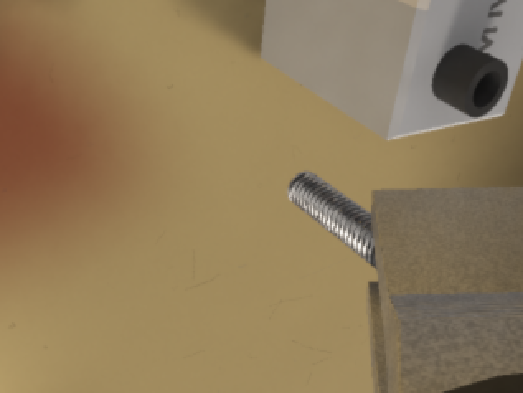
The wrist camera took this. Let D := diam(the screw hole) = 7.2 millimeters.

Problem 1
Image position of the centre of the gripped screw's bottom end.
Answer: (302, 187)
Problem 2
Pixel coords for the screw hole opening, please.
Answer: (486, 89)
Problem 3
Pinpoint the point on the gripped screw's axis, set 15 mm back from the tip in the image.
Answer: (353, 225)
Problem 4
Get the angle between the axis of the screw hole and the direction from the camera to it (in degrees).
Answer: 56
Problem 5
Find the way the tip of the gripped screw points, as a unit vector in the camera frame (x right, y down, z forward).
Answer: [-0.48, -0.45, 0.75]
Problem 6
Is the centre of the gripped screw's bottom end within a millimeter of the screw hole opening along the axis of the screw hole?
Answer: Yes
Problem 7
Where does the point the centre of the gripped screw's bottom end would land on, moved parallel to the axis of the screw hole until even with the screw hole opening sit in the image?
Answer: (300, 185)
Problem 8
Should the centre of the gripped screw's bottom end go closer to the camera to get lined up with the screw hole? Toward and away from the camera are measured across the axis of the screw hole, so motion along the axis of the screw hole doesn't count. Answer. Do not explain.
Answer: No
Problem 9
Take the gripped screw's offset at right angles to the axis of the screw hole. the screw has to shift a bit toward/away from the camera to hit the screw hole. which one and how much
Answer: away, 29.8 mm
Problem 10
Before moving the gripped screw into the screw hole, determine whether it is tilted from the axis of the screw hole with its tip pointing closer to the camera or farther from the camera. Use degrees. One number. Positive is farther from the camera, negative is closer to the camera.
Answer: 9
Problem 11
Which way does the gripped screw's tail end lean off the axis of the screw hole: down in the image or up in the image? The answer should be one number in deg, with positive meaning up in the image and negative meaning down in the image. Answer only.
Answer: 4
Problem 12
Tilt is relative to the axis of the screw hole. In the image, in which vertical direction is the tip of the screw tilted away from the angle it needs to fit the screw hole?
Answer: Down
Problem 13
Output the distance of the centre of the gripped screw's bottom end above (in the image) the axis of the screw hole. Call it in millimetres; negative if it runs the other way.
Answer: -30.6
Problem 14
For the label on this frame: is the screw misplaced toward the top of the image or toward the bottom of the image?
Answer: Bottom
